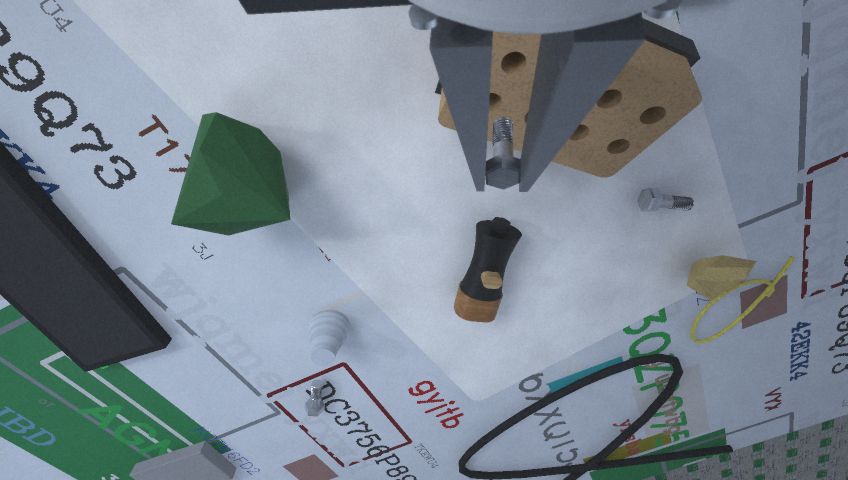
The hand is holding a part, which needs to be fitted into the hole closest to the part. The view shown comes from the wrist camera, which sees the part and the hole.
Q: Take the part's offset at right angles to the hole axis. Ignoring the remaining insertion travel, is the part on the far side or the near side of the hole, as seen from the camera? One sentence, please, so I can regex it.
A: It is on the near side.
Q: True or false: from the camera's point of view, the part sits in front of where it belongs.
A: True
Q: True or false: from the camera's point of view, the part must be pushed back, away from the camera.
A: True
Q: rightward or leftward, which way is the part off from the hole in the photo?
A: rightward
